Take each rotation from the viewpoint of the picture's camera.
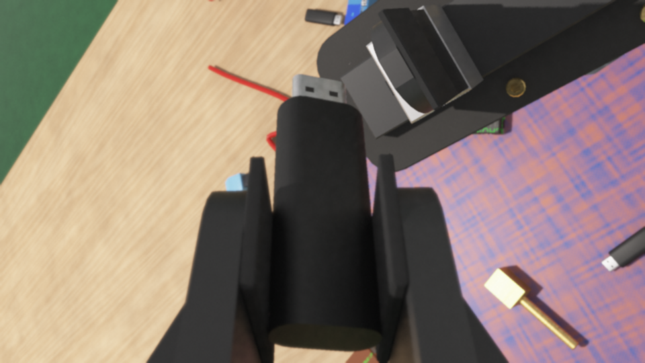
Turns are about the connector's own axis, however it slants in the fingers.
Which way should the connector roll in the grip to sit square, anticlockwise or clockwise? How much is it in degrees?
16° anticlockwise
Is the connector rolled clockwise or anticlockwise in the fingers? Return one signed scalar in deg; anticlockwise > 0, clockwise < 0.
-16
